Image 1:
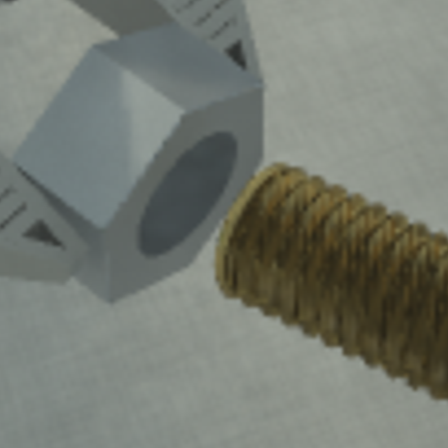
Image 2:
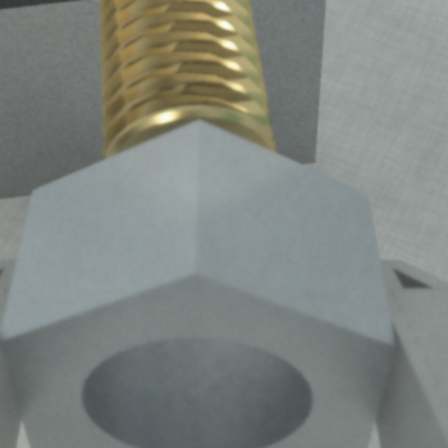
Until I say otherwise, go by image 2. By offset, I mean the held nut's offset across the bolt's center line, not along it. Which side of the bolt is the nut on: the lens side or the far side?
the lens side
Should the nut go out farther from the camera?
Yes
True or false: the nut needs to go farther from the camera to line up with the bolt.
True
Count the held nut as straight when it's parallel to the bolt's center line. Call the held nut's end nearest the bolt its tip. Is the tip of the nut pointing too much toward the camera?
No
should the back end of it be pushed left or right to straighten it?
right
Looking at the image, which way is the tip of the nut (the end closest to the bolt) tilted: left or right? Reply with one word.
right
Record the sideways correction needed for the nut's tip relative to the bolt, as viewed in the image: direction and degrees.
Left, 6°
